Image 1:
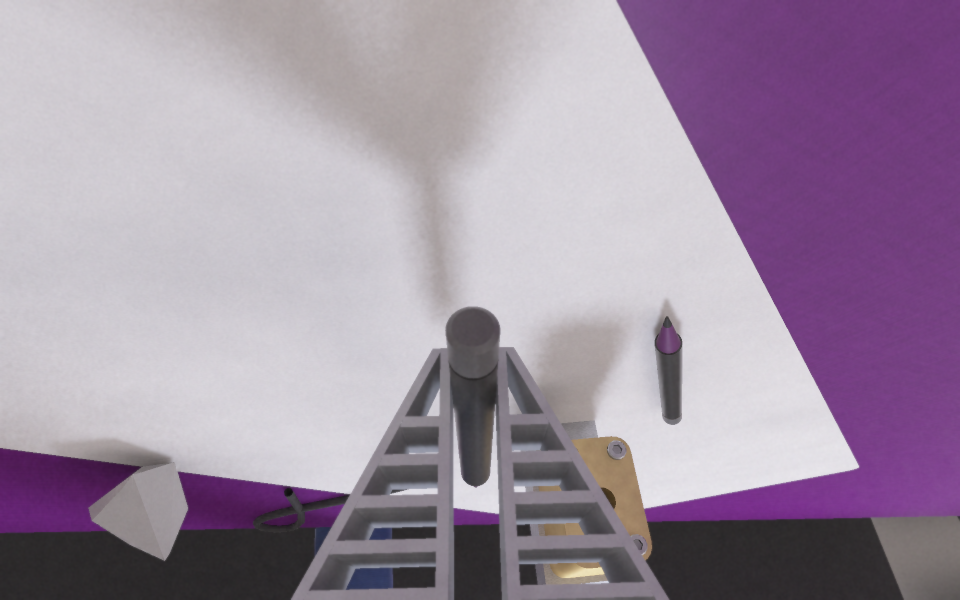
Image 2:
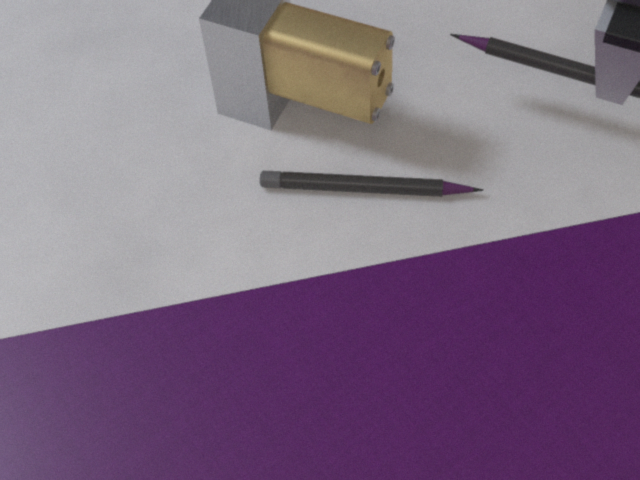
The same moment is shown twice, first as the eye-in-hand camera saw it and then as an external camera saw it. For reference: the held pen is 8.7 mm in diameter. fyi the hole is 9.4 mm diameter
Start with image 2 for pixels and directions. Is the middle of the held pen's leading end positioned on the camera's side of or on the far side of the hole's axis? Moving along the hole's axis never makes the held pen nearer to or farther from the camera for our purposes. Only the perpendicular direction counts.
Far side
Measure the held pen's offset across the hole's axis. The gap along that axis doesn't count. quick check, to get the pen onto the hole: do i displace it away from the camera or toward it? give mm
toward the camera, 34.0 mm
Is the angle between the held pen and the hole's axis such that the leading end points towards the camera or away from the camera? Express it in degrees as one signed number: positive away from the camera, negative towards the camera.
-1
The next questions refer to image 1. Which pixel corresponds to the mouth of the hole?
(602, 501)
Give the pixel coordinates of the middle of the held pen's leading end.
(475, 486)
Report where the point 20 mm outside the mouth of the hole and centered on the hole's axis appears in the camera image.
(615, 489)
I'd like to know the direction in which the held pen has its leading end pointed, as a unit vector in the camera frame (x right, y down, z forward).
[0.00, 0.51, 0.86]
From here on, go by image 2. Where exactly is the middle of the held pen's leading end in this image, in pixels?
(450, 34)
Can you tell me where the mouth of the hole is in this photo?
(381, 77)
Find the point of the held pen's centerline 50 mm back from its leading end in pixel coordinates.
(547, 62)
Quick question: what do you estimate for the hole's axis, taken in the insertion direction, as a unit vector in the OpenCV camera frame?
[-0.91, -0.31, 0.26]
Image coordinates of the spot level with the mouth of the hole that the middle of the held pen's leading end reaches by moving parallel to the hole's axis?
(414, 24)
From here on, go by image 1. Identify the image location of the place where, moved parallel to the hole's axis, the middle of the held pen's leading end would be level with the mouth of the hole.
(475, 497)
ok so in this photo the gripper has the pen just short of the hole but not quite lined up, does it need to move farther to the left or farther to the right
farther to the right
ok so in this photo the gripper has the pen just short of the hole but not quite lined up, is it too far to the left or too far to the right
too far to the left
